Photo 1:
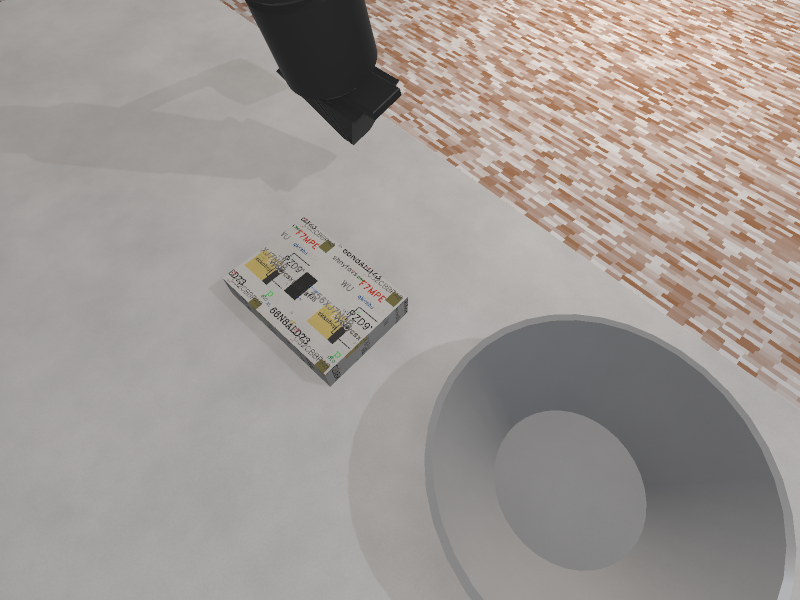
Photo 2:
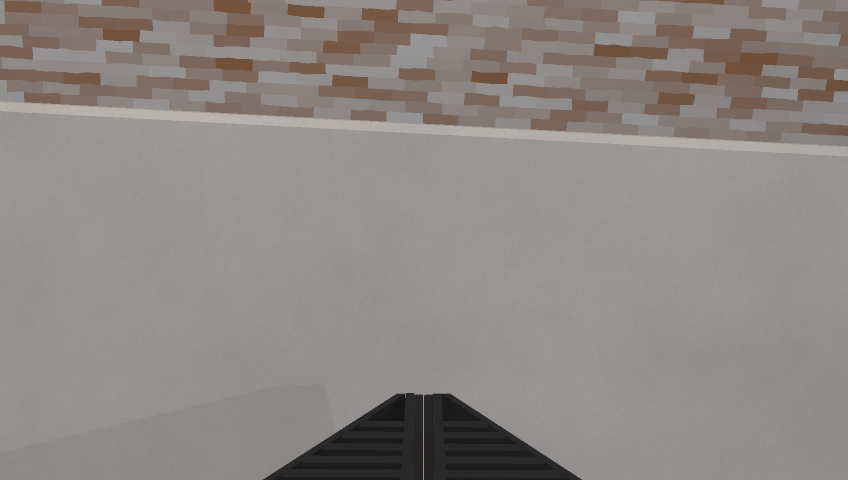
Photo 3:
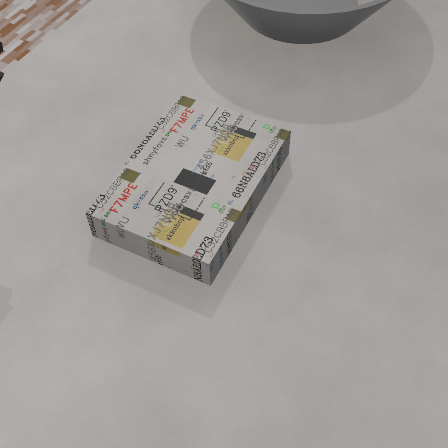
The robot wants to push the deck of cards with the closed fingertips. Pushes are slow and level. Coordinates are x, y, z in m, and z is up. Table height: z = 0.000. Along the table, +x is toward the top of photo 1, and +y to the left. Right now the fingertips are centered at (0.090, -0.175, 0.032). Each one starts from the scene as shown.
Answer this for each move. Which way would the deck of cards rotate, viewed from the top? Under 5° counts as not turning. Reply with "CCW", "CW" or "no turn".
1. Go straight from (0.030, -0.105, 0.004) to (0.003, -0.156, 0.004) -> CW
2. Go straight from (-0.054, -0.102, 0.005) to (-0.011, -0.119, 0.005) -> CW
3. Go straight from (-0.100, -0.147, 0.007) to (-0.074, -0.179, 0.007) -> CCW
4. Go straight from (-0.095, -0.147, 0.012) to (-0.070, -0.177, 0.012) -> CCW
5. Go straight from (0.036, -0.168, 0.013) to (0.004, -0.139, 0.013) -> CCW
